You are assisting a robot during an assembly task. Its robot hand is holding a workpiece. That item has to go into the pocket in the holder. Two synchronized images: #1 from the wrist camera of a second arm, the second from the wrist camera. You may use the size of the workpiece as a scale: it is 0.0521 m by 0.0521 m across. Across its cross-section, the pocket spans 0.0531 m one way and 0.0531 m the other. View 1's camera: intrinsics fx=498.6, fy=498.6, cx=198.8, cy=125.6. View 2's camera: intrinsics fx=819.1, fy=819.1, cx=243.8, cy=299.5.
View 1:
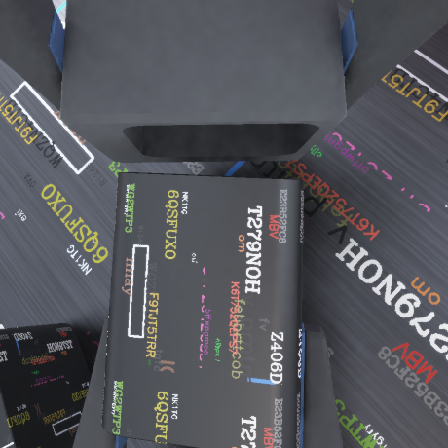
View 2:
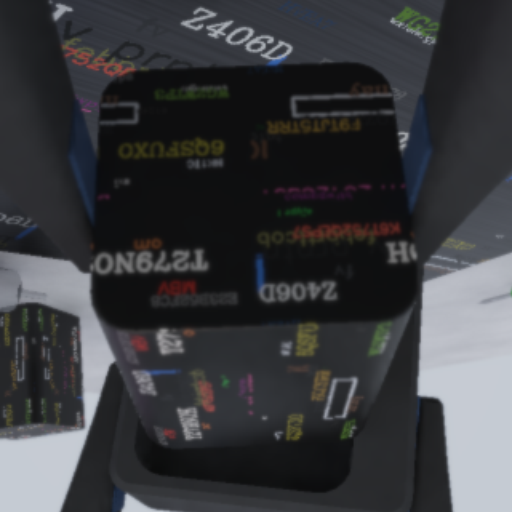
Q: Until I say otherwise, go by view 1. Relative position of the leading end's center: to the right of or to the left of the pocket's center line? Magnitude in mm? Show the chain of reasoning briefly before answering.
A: Leading end at (218, 178), pocket at (219, 143)
Gap along the axis ≈ 10.1 mm
Pushed straight in, it lands at (218, 146)
Its miss has a component of 1.2 px to the left
Scale that way ≈ 3.2 px/mm
Offset = 1.2 / 3.2 = 0.4 mm
Answer: Left, 0.4 mm
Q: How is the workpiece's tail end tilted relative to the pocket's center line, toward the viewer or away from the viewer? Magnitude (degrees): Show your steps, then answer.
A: Leading end at (218, 178)
50 mm back along its center line: (212, 344)
If it were straight, that would be at (221, 348)
The difference has a component of 3.1 px away from the viewer
At about 0.73 px/mm, that's 3.1 / 0.73 = 4.2 mm
Its tail end leans asin(4.2 / 50) = 5° that way, so its leading end points toward the viewer
Answer: Away, 5°
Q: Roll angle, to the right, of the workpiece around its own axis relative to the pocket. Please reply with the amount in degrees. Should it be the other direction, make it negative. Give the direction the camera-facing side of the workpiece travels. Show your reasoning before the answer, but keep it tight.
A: Across its leading end, its midline runs from (139, 175) to (303, 181)
Matched to the pocket, that would run from (136, 174) to (302, 182)
So it's rolled about 9° to the left
Answer: -9
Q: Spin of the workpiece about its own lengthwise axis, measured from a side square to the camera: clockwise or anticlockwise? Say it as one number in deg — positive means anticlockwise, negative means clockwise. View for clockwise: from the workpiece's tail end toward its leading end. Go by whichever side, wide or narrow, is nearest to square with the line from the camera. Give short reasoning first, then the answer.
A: Across its leading end, its midline runs from (139, 175) to (303, 181)
Square to the camera, that would run from (136, 174) to (302, 182)
So it's rolled about 9° anticlockwise
Answer: +9
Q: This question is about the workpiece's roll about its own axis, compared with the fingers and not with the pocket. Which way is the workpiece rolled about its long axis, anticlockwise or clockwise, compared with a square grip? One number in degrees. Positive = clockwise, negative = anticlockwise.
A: -2
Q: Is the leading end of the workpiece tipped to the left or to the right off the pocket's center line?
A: Right
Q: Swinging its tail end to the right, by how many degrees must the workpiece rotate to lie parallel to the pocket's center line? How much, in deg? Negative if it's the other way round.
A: +3
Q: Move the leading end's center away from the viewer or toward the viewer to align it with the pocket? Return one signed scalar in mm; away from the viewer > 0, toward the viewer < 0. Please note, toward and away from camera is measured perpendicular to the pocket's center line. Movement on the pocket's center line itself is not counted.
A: -6.4
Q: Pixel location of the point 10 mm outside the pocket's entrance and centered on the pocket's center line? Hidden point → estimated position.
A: (219, 175)
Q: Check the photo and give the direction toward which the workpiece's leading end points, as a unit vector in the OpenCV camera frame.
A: [0.04, -0.99, 0.13]
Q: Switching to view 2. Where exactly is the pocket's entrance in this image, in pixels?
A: (250, 377)
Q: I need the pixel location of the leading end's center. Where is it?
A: (252, 340)
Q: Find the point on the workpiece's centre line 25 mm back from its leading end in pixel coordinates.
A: (251, 295)
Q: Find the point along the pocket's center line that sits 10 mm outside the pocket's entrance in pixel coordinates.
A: (247, 365)
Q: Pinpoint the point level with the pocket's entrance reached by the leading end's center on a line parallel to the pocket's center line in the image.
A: (254, 352)
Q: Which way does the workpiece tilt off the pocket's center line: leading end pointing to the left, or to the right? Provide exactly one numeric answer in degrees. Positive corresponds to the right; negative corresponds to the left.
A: -5
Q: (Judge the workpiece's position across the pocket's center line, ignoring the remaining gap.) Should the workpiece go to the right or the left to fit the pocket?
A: It should go to the left.
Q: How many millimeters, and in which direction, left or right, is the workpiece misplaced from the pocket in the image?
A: 2.4 mm, right
